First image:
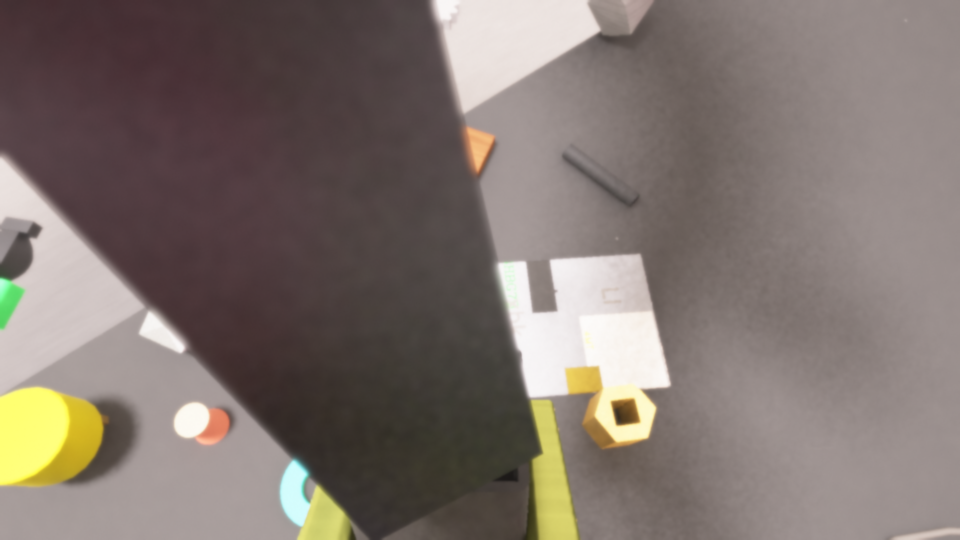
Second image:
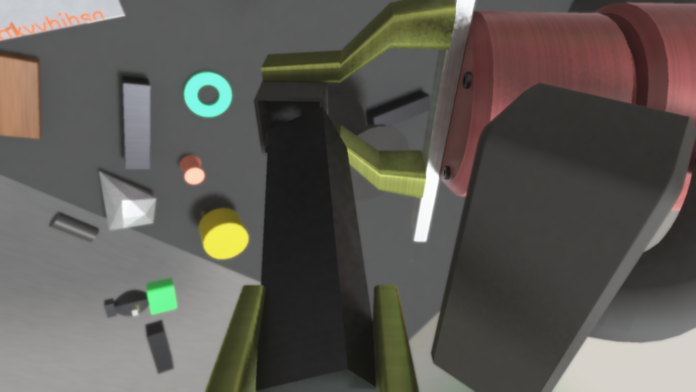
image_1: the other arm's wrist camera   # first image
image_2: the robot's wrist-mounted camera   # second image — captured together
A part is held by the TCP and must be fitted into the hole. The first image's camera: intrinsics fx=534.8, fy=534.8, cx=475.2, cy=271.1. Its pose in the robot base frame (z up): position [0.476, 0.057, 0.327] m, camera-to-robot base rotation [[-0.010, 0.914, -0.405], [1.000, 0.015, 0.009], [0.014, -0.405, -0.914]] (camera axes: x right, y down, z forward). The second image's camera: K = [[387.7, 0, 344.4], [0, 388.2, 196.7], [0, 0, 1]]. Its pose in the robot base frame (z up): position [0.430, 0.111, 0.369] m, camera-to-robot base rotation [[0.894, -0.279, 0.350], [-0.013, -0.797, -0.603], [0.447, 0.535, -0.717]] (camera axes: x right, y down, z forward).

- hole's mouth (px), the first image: (438, 409)
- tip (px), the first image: (429, 423)
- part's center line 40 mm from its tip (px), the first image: (249, 73)
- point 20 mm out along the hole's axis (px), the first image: (425, 288)
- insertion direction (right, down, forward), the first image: [0.03, 0.78, 0.63]
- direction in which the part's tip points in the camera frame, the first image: [0.20, 0.69, 0.69]
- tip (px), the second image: (309, 139)
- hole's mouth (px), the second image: (291, 128)
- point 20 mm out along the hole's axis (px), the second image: (282, 163)
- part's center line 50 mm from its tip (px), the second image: (316, 282)
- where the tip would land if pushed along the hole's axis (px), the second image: (310, 128)
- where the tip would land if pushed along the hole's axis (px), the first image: (433, 455)
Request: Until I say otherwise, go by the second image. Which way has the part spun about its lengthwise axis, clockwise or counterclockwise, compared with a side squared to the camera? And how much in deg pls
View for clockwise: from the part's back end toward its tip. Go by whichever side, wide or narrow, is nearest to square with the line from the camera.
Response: counterclockwise, 25°
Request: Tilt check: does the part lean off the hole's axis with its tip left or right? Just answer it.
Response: left
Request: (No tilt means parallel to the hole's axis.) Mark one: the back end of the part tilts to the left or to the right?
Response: right
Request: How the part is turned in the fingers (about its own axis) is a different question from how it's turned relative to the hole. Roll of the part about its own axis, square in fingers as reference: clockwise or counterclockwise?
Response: counterclockwise
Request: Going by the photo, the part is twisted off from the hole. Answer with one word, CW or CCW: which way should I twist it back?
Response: CW
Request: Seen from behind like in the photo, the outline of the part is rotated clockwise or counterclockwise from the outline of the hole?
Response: counterclockwise
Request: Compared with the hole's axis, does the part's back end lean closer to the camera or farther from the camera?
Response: farther
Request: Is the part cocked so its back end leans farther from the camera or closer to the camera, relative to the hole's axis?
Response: farther
